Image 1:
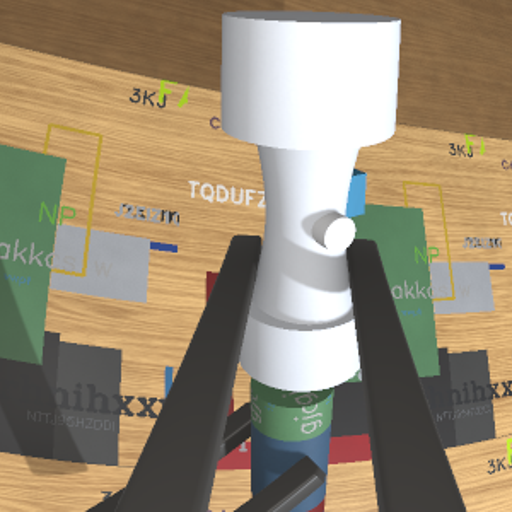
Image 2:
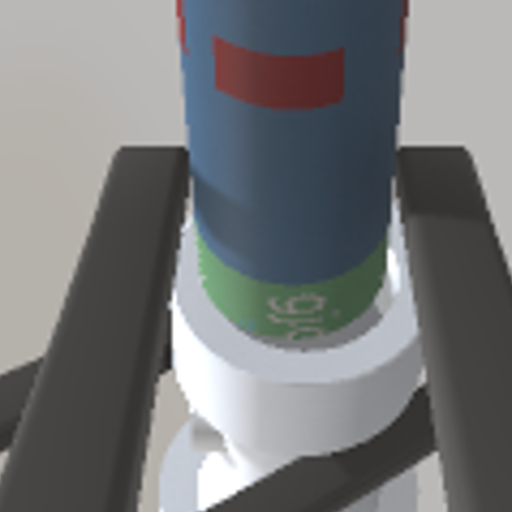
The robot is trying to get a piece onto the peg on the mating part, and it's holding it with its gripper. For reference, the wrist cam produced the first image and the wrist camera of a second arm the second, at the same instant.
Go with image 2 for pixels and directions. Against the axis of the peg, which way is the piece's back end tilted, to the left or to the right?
left
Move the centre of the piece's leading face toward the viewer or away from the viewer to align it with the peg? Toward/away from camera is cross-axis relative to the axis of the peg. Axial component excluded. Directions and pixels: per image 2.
toward
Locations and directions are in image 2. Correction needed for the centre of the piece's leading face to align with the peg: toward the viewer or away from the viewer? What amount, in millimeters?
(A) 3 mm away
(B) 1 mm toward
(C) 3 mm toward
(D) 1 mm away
C
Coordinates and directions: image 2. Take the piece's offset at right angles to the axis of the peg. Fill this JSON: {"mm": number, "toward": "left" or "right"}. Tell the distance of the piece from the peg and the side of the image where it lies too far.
{"mm": 1, "toward": "right"}
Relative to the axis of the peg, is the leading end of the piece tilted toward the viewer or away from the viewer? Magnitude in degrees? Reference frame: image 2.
away, 1 deg
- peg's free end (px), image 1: (292, 383)
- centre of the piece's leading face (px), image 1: (300, 355)
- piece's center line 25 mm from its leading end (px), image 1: (303, 261)
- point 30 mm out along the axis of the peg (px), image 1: (296, 270)
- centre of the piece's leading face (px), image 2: (303, 273)
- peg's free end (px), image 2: (292, 260)
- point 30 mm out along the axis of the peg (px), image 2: (292, 393)
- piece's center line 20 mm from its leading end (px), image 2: (297, 365)
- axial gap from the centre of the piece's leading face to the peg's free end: 7 mm
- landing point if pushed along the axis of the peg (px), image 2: (304, 239)
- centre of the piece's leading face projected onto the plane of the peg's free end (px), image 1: (299, 377)
